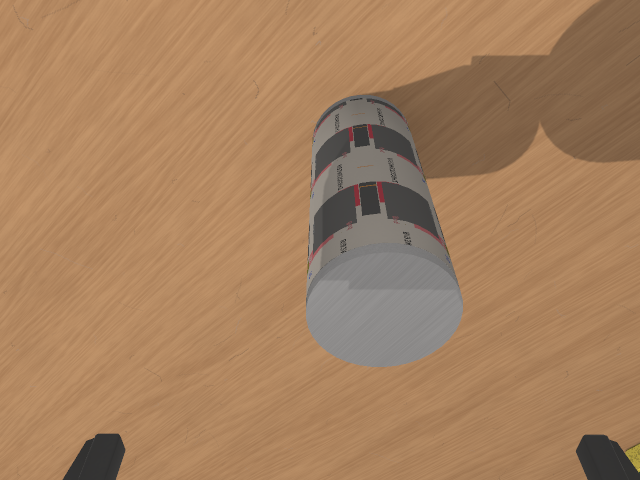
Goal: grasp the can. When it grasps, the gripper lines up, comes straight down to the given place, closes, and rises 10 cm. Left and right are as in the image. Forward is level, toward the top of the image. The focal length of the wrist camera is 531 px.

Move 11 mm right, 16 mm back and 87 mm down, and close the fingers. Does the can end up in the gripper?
Yes

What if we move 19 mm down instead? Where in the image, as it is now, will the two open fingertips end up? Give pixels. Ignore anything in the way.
(145, 378) and (550, 379)

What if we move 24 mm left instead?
(22, 440) and (475, 441)
